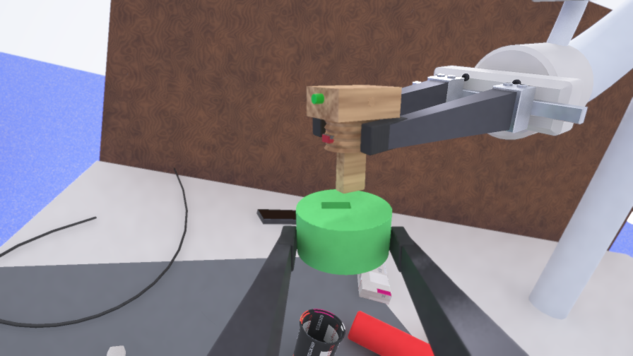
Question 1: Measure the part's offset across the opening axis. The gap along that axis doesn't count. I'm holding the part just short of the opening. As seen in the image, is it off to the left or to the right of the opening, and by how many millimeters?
To the right, 6.7 mm
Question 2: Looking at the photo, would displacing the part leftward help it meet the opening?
Yes
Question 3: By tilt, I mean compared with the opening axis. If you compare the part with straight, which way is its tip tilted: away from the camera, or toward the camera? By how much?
Toward the camera, 5 degrees
